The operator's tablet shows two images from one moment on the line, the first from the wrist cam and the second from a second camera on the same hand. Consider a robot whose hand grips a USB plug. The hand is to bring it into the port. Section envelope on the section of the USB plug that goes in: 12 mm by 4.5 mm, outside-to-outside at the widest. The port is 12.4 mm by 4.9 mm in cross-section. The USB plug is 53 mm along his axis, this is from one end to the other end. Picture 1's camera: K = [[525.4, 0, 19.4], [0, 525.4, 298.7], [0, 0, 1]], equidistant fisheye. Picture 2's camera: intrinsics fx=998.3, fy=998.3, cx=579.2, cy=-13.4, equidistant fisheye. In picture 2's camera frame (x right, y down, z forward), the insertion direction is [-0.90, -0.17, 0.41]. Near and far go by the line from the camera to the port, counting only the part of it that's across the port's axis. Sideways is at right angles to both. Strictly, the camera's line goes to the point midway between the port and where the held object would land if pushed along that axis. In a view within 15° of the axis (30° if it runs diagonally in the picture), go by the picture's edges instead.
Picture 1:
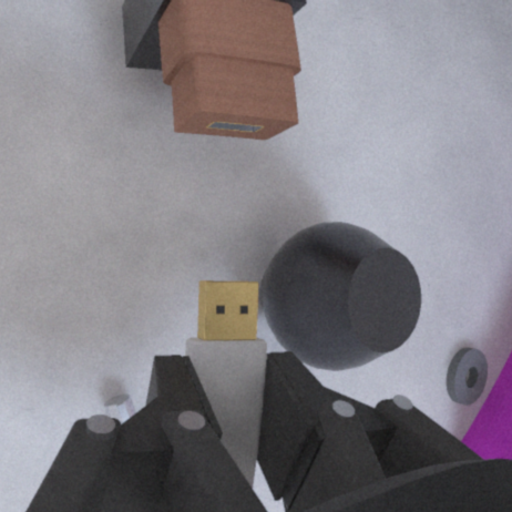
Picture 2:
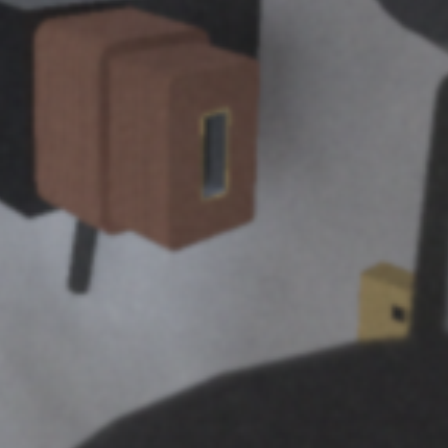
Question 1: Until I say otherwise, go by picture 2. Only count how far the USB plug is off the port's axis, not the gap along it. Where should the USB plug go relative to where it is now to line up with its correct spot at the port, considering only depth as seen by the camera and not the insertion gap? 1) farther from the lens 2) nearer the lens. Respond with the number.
1
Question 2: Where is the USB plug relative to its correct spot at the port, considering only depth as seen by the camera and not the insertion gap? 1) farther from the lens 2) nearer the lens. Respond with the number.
2
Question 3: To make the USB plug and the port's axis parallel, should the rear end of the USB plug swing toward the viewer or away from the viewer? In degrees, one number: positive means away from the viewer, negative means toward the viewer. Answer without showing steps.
-1
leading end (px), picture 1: [228, 281]
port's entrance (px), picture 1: [235, 126]
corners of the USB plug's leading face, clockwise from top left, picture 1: [198, 280], [250, 281], [259, 281], [205, 280]
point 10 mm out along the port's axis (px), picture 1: [237, 168]
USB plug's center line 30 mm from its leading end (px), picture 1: [221, 422]
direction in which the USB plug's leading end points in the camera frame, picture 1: [0.01, -1.00, -0.06]
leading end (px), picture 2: [368, 310]
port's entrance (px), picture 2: [214, 155]
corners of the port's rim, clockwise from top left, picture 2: [203, 116], [227, 110], [225, 191], [201, 199]
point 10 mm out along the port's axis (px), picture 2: [265, 174]
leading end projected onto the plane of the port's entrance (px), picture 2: [162, 219]
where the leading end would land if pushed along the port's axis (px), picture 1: [223, 111]
